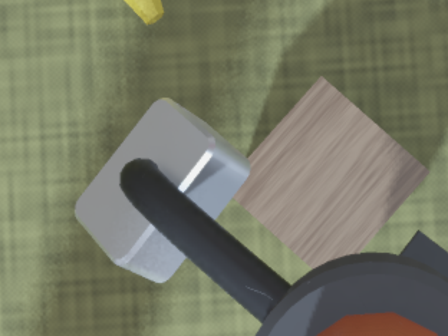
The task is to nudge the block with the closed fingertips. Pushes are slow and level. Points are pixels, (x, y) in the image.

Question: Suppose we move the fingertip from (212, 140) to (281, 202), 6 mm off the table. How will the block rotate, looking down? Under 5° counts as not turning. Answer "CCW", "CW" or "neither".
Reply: CCW
